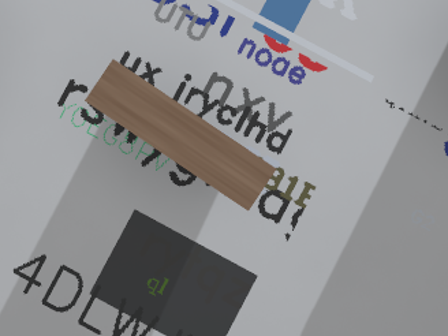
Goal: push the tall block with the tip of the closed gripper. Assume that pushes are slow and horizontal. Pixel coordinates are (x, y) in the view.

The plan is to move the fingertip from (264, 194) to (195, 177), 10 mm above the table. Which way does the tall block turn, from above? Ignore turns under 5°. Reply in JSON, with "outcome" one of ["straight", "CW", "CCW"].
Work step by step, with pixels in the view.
In the view, it goes mostly left.
The center of mass is at (174, 134).
The push's line passes below the center of mass.
Pushing left, below the center of mass, turns it clockwise.
Answer: {"outcome": "CW"}
